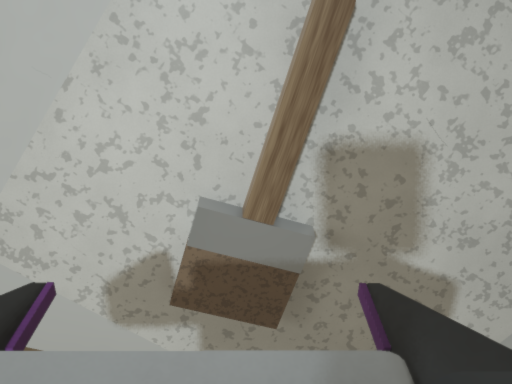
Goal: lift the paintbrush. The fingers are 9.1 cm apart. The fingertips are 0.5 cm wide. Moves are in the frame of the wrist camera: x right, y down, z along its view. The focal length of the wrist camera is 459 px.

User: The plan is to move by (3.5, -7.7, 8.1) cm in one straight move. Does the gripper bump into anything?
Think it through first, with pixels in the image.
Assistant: Path of the gripper's tip: (208, 287) to (299, 90)
Height above the table: 12.4 cm to 1.8 cm
Nothing is in the way.
Answer: No

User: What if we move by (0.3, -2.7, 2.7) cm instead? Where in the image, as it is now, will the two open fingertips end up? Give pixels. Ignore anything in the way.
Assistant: (97, 196) and (349, 198)

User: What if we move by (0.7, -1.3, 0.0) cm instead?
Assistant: (80, 244) and (382, 246)

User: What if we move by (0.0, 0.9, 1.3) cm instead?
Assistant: (73, 307) and (349, 308)

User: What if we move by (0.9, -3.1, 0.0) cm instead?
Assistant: (87, 183) and (389, 186)
